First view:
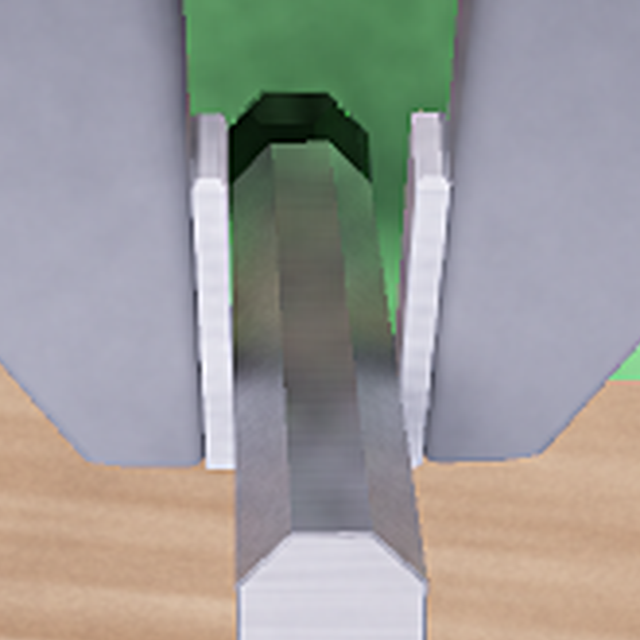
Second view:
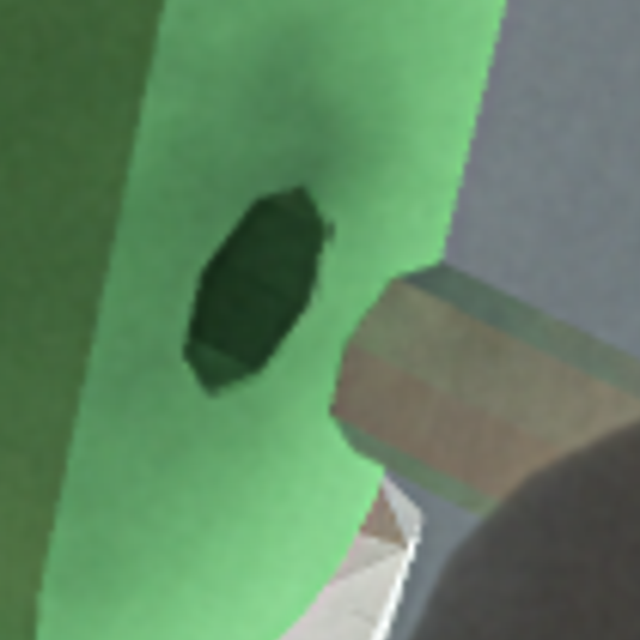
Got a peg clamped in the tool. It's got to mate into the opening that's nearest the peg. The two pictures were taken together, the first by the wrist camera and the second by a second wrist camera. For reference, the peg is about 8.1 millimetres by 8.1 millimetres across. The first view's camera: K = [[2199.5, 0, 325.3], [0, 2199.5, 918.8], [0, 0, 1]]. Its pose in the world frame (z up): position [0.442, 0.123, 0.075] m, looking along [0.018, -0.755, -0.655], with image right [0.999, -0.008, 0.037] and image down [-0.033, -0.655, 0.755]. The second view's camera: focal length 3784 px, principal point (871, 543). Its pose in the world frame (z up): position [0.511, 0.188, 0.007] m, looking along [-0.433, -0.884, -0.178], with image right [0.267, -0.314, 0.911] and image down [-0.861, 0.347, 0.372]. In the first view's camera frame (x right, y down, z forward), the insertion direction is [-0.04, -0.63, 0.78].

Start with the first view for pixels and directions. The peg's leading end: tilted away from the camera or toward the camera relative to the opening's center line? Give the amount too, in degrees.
0 degrees

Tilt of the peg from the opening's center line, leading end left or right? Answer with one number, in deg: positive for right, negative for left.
0
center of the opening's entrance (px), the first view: (294, 169)
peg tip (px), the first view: (301, 210)
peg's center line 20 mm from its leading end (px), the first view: (312, 355)
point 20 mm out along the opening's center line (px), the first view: (304, 302)
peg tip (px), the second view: (392, 354)
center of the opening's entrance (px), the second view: (260, 291)
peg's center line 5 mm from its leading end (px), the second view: (489, 403)
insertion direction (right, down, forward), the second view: [-0.84, -0.42, 0.33]
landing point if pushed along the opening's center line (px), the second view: (260, 287)
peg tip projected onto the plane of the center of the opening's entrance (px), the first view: (297, 167)
